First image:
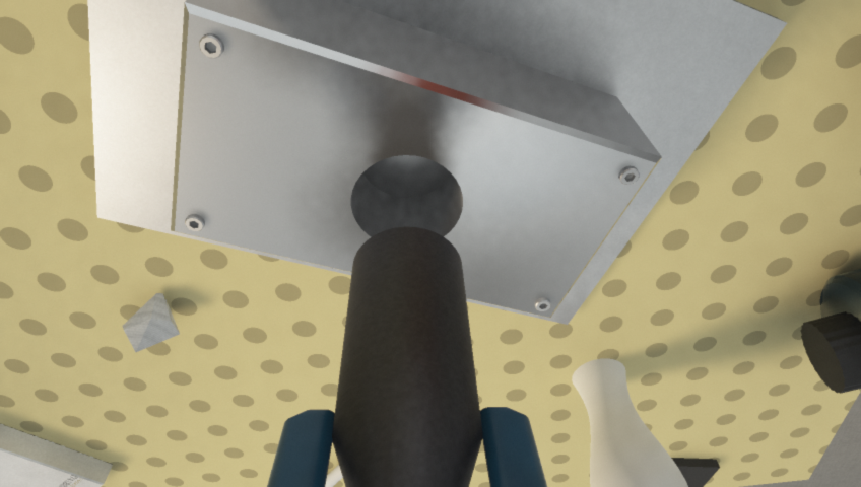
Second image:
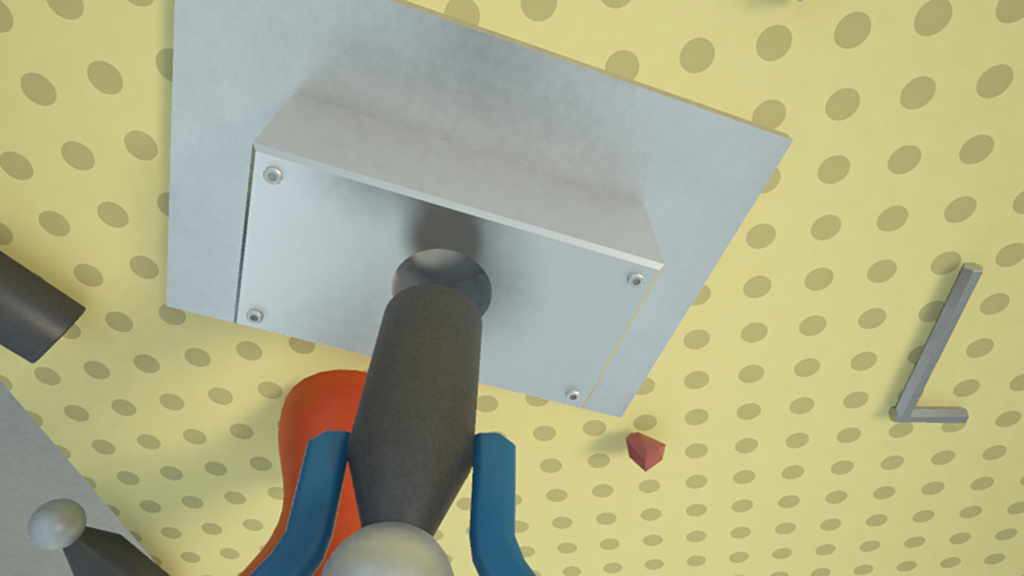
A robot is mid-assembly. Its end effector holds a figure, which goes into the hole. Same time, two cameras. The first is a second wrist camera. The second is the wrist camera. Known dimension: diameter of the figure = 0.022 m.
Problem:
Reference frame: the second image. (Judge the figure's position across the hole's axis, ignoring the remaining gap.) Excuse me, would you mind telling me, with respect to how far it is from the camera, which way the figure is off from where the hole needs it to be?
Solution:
Too near the camera

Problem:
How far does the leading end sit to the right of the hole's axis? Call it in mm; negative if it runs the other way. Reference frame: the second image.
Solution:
-0.8

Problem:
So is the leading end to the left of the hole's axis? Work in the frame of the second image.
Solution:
Yes

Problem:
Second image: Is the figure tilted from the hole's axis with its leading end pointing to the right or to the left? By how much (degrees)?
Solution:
0 degrees
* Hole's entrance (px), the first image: (407, 204)
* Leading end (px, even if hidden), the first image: (407, 268)
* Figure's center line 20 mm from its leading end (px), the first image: (407, 345)
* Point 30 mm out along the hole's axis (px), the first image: (407, 300)
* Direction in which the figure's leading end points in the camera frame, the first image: [-0.03, -0.62, 0.78]
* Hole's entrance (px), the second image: (441, 291)
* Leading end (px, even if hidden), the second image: (433, 322)
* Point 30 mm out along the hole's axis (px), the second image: (428, 375)
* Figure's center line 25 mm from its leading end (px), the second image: (419, 404)
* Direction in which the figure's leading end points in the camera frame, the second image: [0.01, -0.58, 0.82]
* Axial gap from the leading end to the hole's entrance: 17.2 mm
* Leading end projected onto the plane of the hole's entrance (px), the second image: (440, 278)
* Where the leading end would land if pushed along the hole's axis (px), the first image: (407, 218)

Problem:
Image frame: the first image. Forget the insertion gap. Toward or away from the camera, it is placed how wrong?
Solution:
Too far away from the camera

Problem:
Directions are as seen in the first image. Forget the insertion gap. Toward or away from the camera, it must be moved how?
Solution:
Toward the camera
